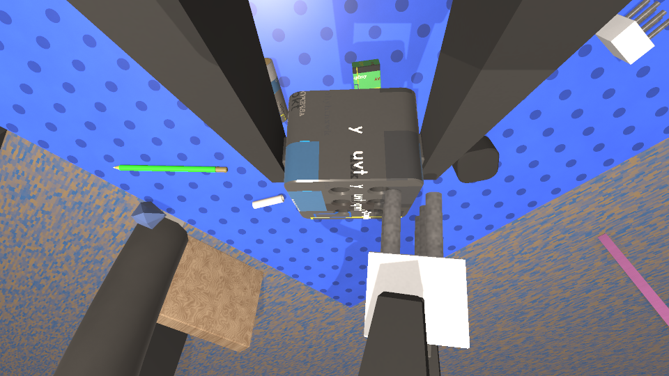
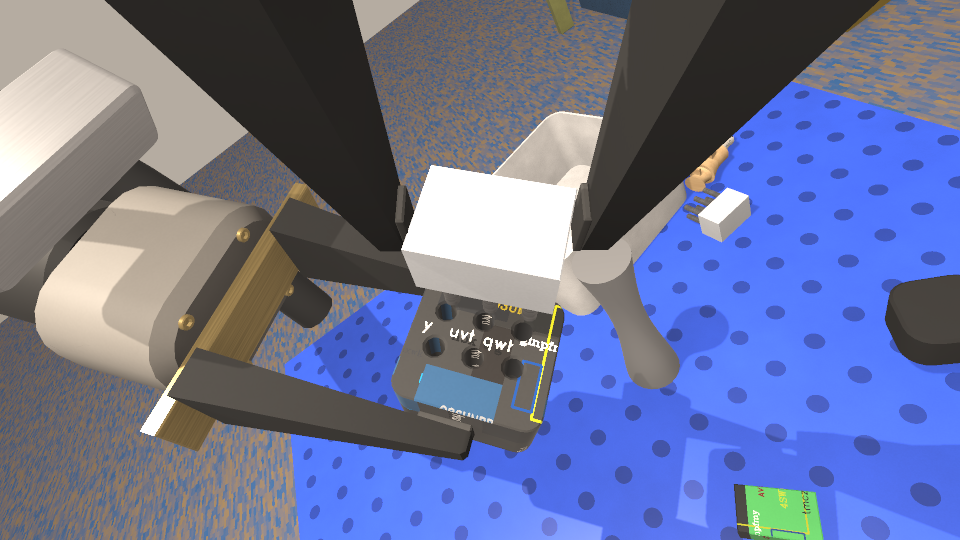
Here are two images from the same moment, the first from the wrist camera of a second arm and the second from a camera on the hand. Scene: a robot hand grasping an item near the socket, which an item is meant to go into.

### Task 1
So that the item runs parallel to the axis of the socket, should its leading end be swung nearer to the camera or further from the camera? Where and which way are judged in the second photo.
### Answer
Nearer

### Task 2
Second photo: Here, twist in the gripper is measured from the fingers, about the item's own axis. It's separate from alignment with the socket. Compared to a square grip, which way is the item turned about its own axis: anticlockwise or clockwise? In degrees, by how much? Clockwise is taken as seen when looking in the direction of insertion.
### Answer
13° clockwise

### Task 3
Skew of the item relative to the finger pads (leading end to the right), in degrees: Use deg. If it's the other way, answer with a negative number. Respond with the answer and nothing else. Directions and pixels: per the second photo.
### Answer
1

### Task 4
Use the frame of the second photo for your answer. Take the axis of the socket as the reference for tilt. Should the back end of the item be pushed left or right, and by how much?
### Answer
Right, 3°

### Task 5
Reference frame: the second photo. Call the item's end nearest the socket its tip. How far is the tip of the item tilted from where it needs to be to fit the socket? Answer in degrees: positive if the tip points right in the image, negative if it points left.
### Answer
+3°

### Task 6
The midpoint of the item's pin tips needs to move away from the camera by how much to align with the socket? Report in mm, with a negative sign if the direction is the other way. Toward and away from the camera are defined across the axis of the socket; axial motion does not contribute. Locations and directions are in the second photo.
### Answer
-16.2

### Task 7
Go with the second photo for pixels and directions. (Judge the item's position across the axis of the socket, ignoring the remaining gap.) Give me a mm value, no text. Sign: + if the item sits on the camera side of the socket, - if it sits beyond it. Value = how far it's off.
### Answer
-16.2

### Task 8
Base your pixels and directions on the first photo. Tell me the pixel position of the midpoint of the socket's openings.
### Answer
(359,202)

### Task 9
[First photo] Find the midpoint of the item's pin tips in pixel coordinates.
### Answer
(408,206)

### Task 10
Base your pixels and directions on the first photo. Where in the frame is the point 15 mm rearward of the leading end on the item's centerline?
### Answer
(408,250)

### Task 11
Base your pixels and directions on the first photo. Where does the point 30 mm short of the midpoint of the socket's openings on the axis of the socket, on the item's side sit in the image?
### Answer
(361,294)

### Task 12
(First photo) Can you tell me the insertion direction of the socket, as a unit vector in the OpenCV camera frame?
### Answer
[0.01, -0.94, 0.34]

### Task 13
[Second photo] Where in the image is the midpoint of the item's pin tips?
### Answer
(494,289)

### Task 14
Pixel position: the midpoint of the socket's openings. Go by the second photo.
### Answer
(479,338)

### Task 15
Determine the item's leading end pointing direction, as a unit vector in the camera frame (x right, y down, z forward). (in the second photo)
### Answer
[0.06, 0.44, 0.89]

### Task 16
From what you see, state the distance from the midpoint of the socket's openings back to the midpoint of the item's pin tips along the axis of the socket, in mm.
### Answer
1.4

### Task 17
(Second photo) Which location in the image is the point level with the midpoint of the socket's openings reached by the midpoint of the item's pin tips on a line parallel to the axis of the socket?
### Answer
(494,291)

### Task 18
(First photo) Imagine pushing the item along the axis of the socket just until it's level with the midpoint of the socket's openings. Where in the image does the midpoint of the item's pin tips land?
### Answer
(408,202)

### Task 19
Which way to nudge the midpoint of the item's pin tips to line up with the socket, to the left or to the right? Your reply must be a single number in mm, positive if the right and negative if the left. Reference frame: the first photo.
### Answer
-16.6

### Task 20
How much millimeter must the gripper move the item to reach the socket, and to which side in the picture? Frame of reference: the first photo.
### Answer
16.6 mm to the left
